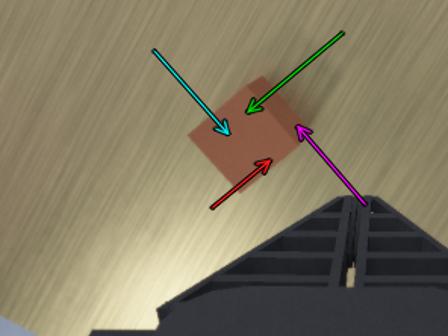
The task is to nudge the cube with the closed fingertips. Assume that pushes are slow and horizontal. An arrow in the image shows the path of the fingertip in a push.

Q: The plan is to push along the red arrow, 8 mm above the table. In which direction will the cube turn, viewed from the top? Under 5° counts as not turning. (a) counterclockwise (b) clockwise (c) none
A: a
